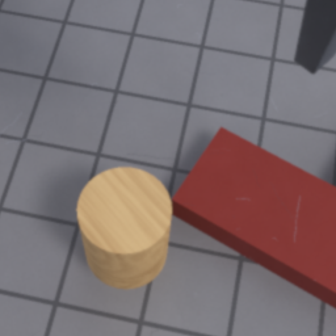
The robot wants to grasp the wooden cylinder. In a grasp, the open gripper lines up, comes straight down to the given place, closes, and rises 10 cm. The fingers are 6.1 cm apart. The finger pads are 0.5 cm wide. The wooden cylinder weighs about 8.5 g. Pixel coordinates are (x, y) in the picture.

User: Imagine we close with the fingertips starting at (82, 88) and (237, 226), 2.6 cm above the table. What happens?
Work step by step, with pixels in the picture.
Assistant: Way in: clear.
Between the pads: nothing. They close 0.4 cm to the side of it.
Answer: The fingers miss it, and close on air.
